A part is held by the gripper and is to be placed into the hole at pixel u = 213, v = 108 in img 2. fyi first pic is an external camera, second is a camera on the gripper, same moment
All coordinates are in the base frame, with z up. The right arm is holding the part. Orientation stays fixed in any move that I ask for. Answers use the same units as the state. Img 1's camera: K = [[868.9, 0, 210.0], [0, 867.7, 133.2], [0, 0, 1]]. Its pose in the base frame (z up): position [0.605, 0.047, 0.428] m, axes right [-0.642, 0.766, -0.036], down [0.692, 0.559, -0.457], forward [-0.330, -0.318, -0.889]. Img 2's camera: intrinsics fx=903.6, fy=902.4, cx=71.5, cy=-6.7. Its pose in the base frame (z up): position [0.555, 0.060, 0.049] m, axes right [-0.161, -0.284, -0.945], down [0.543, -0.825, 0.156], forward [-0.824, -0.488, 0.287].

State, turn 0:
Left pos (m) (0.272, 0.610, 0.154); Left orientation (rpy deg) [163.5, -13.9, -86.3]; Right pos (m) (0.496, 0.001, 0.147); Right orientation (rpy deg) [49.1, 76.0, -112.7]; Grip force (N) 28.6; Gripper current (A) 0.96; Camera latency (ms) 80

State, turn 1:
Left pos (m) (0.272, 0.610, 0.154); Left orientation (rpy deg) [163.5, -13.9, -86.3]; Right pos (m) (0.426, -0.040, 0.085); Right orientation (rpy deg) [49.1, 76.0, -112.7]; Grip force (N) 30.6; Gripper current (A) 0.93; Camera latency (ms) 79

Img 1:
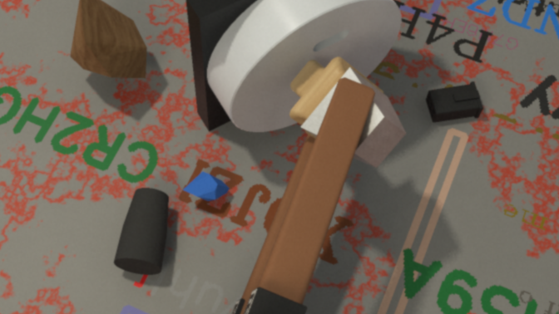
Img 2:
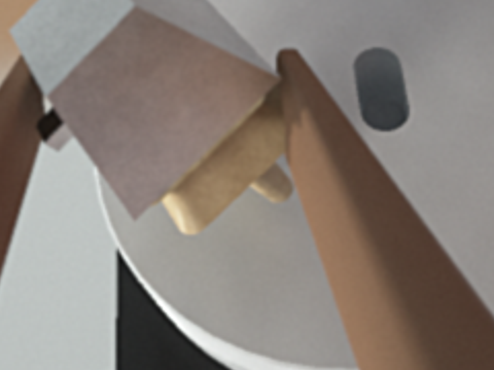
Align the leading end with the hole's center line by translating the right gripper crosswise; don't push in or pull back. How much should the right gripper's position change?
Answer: (-0.016, 0.006, 0.010)
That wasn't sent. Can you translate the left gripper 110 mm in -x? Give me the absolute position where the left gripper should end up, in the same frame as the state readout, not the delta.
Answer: (0.162, 0.610, 0.154)
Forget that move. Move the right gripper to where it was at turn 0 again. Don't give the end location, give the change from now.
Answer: (0.070, 0.041, 0.062)
